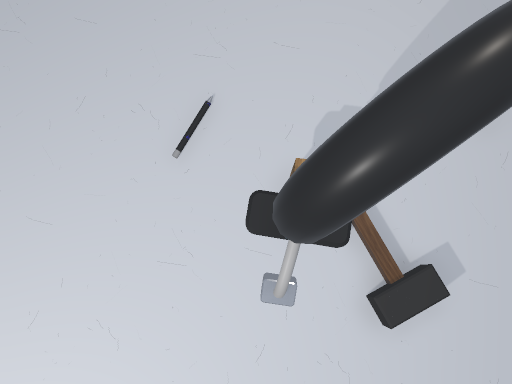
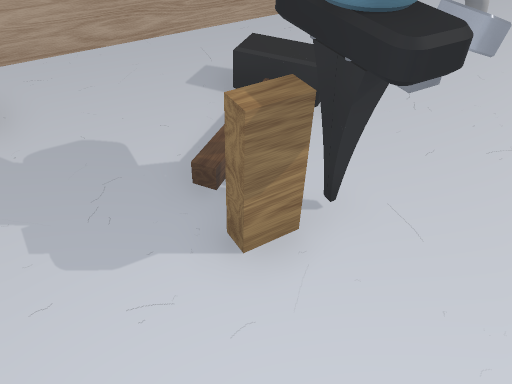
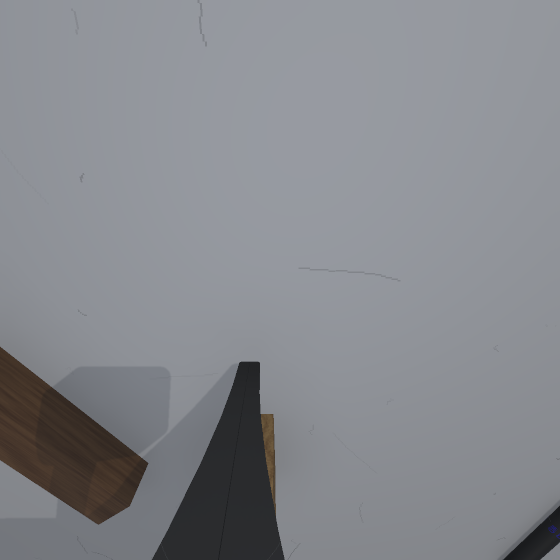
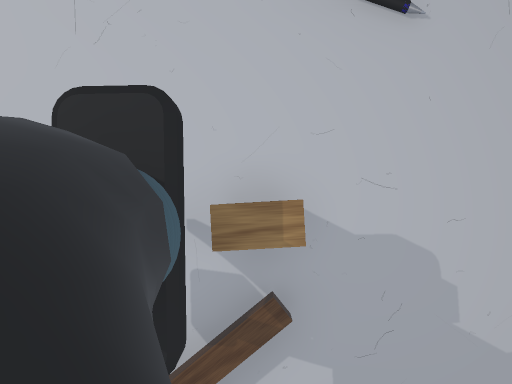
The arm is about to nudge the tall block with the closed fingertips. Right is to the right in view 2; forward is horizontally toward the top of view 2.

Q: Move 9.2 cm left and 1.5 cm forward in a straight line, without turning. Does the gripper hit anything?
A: Yes.
